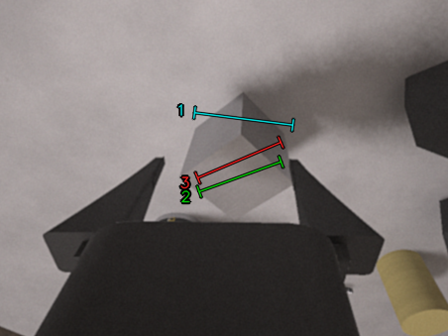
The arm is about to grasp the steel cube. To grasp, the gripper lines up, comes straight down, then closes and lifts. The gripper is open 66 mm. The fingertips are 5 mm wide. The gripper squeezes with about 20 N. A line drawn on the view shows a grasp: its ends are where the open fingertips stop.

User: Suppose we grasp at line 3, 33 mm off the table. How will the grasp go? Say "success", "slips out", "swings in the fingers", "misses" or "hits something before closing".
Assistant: success
